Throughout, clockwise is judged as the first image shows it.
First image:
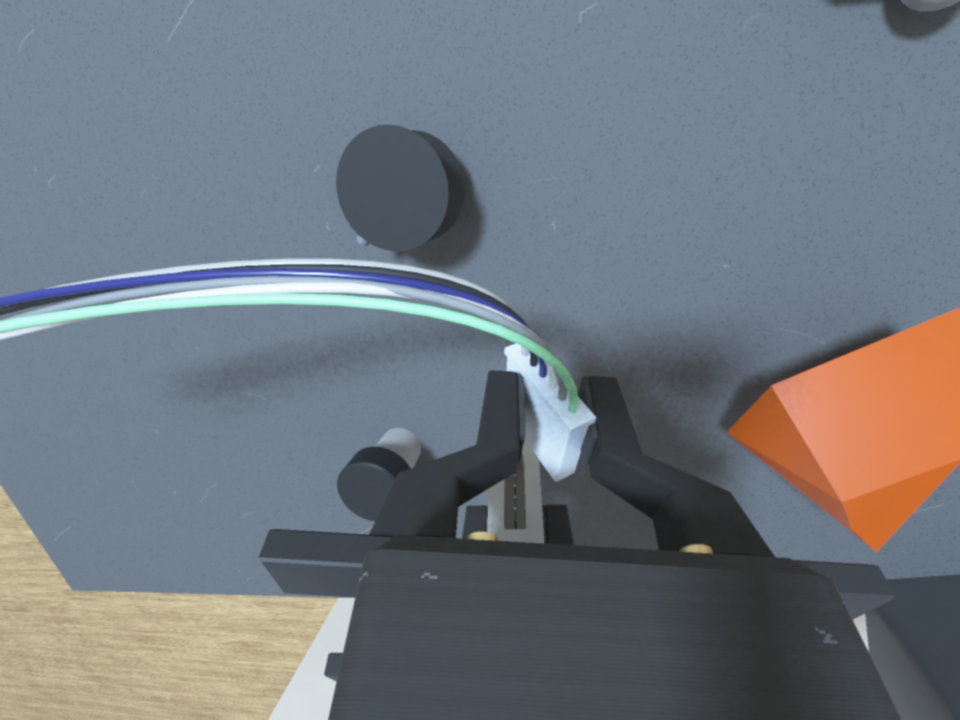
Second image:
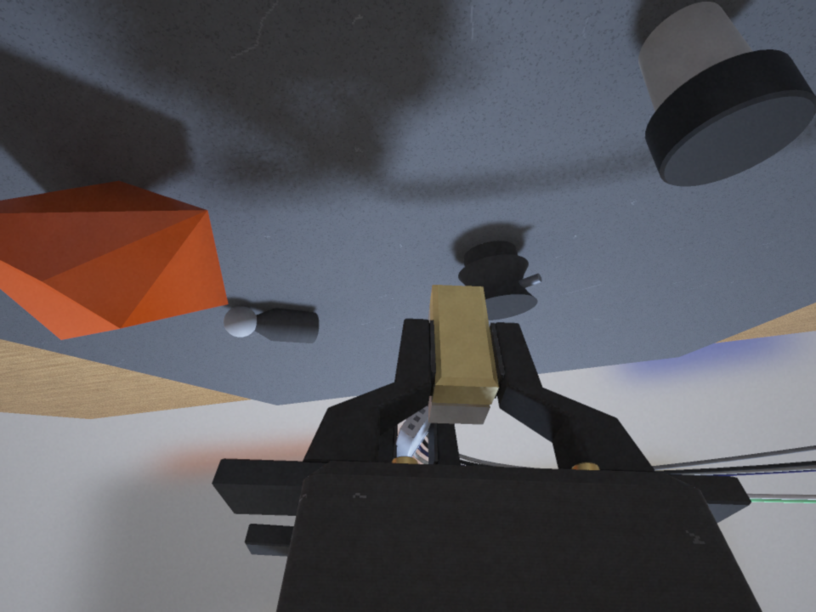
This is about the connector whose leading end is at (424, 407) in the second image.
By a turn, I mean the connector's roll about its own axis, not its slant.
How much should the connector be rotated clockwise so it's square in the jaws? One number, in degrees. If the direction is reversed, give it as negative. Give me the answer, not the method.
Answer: 31.0
